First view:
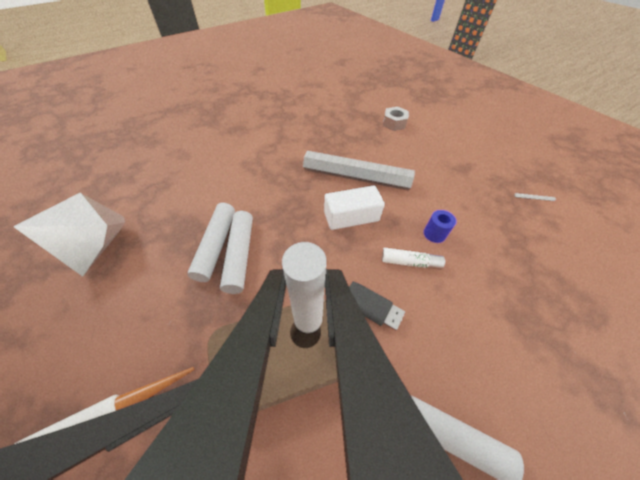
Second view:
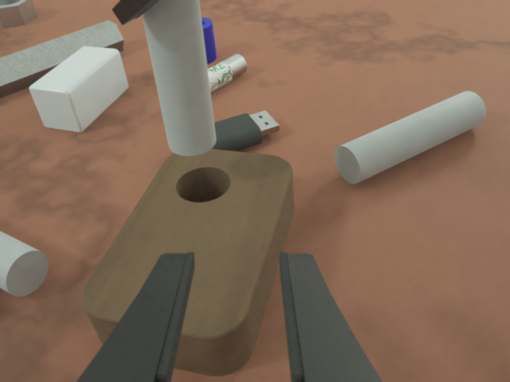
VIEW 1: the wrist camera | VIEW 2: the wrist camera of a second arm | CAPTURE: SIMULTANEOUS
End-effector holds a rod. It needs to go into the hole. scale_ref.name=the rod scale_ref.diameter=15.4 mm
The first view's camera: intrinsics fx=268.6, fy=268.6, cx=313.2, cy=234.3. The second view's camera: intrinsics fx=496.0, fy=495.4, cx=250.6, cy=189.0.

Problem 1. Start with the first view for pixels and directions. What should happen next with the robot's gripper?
Move the rod 2.0 mm left and 2.8 mm towards the camera. Then push it straight in.
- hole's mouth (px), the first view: [305, 331]
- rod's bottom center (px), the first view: [308, 318]
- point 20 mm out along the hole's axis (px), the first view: [304, 320]
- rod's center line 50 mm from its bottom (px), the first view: [305, 279]
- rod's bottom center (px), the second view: [192, 141]
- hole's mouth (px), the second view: [203, 184]
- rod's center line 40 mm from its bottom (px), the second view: [172, 20]
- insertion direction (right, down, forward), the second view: [0.08, 0.76, 0.65]
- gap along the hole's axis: 15.4 mm
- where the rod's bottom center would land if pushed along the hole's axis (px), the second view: [199, 178]
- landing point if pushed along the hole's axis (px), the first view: [308, 326]
